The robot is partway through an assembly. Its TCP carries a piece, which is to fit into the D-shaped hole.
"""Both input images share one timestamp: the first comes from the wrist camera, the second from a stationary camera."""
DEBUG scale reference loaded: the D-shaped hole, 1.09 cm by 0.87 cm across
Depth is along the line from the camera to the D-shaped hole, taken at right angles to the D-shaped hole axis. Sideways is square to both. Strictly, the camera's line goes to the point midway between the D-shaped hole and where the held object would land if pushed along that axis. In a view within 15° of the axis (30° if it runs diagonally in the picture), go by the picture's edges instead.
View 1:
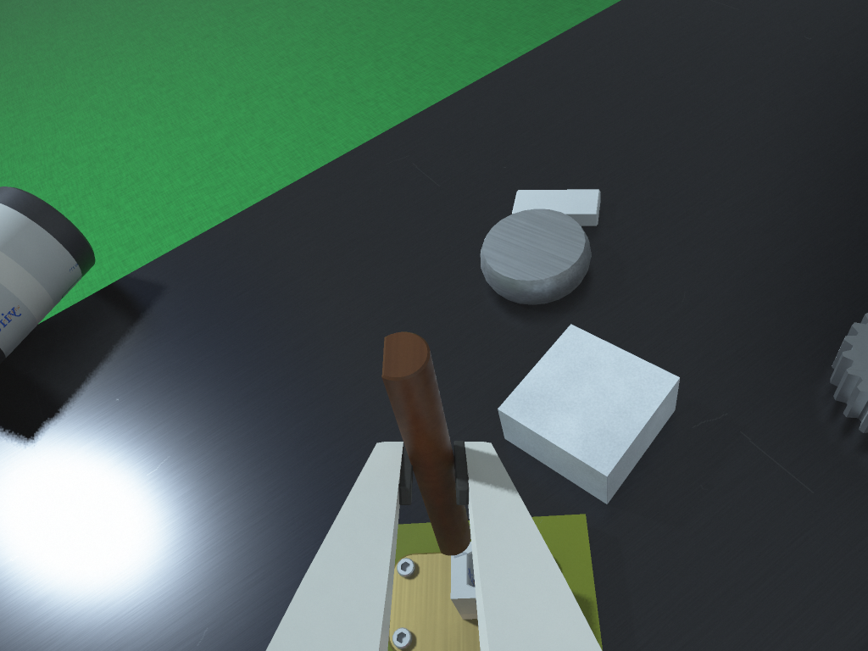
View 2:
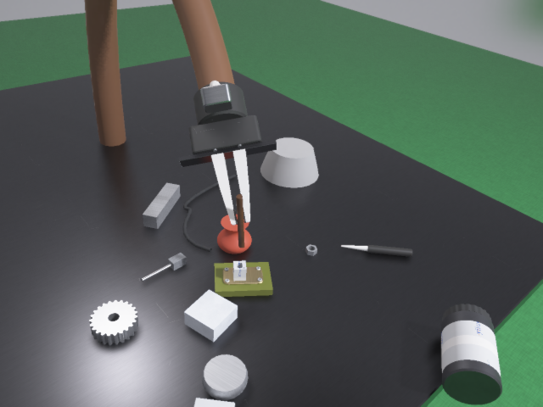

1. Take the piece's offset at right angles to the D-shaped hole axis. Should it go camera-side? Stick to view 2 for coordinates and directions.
Yes.
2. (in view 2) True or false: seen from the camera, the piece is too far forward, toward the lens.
False
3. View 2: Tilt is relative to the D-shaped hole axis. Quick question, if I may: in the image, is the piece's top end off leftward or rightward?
It is off 4° leftward.
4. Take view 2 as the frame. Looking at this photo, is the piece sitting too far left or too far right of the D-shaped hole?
It's sitting too far right.
